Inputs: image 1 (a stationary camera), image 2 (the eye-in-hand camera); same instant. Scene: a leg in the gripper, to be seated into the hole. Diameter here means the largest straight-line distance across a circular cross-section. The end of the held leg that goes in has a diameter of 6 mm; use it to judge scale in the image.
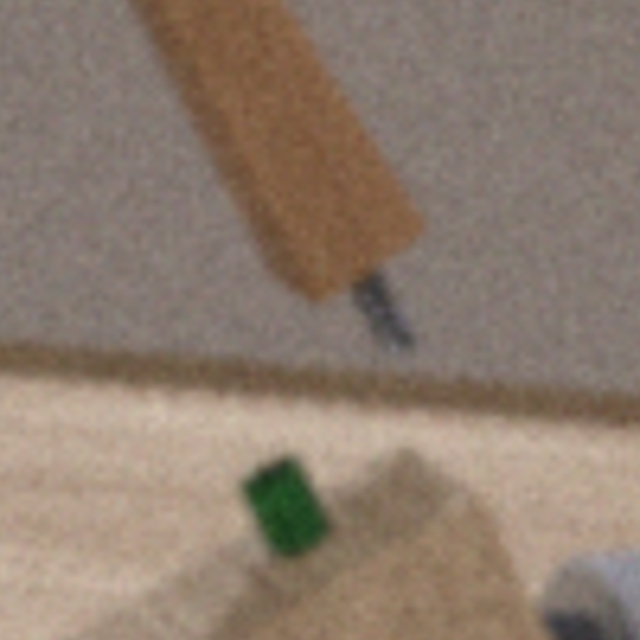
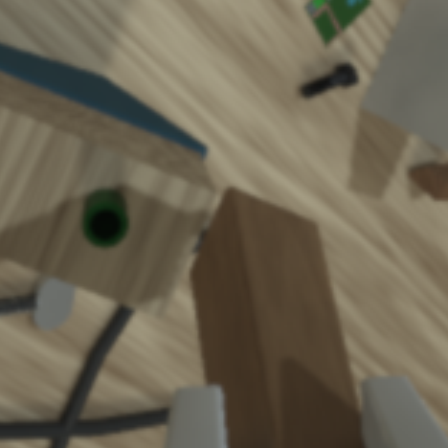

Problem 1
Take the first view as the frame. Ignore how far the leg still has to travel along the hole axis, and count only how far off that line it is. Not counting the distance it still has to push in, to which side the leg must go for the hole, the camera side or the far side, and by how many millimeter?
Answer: To the camera side, 18.4 mm.
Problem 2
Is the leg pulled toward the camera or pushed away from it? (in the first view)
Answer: pushed
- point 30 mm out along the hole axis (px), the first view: (184, 301)
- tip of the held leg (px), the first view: (403, 347)
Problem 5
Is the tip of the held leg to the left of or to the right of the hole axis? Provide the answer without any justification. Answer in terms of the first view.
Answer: right
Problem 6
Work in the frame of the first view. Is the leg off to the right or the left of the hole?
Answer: It's off to the right.
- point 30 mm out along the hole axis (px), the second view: (106, 271)
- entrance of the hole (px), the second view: (105, 224)
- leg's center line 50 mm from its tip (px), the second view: (265, 311)
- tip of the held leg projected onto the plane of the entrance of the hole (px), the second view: (247, 221)
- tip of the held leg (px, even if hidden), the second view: (248, 223)
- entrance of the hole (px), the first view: (269, 474)
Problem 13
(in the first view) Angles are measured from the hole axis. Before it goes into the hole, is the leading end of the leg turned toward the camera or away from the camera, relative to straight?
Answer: away
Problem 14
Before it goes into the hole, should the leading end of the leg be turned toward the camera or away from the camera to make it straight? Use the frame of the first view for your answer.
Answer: toward
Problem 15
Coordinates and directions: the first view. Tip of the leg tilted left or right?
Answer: Right
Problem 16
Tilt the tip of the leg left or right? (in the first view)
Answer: Left
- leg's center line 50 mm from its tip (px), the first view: (248, 78)
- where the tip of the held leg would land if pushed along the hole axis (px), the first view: (407, 357)
